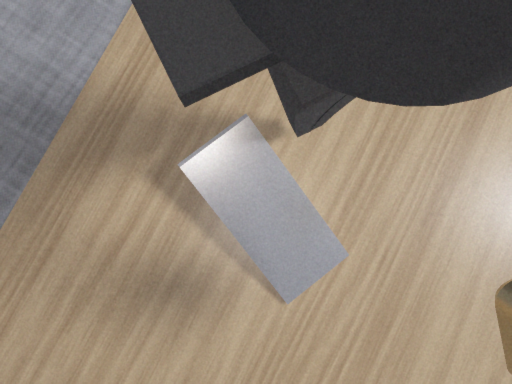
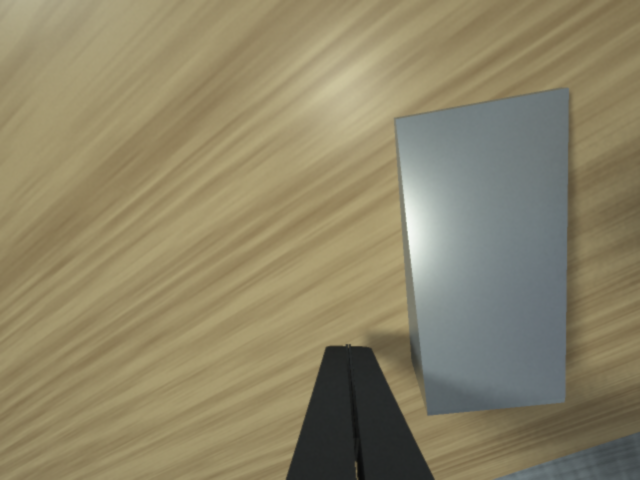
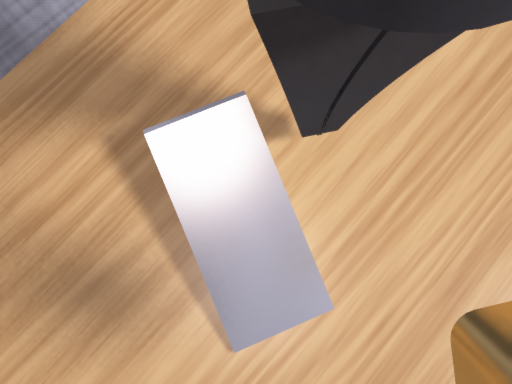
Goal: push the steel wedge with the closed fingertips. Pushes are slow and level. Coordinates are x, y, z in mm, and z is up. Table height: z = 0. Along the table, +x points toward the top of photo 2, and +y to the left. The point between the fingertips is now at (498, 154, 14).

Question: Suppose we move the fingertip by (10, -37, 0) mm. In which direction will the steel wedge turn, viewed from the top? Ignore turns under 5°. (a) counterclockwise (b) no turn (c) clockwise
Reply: a
